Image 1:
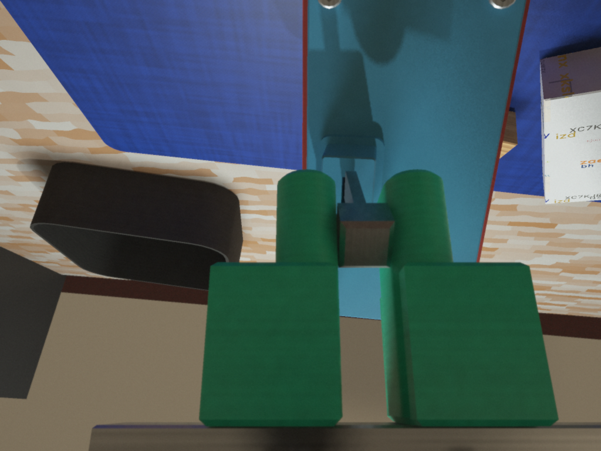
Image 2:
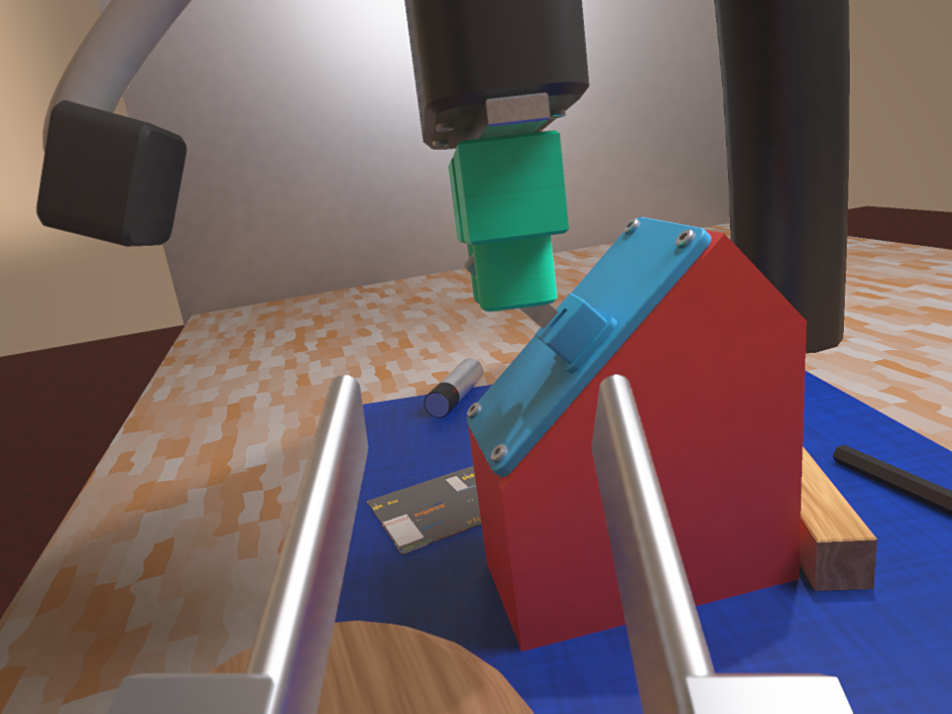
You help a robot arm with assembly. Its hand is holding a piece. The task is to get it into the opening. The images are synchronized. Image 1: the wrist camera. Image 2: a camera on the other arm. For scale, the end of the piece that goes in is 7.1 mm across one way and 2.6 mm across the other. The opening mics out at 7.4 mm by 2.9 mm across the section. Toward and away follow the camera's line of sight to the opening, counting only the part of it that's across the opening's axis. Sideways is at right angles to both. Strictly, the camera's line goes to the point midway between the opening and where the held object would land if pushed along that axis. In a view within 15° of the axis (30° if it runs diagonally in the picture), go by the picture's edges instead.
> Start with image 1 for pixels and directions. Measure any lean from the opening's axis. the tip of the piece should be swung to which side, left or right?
right
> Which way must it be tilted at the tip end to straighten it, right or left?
right
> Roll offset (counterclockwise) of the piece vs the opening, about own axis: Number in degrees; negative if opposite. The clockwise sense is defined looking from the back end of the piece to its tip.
0
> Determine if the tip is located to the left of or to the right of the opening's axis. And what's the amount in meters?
0.000 m
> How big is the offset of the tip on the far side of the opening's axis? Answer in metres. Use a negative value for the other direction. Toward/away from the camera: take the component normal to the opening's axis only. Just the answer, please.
-0.002
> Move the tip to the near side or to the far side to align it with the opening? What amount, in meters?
Far side, 0.002 m
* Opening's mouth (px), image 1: [347, 190]
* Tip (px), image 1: [350, 184]
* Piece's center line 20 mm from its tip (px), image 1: [359, 219]
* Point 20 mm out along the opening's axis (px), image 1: [340, 225]
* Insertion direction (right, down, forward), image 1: [0.16, -0.43, 0.89]
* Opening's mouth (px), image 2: [558, 317]
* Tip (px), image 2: [550, 320]
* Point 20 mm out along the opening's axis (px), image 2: [513, 278]
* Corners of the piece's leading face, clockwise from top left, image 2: [556, 311], [558, 312], [543, 329], [542, 328]
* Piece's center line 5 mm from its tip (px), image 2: [538, 310]
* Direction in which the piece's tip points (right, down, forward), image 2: [0.76, 0.63, 0.19]
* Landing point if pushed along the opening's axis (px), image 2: [553, 322]
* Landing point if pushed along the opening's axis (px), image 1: [350, 182]
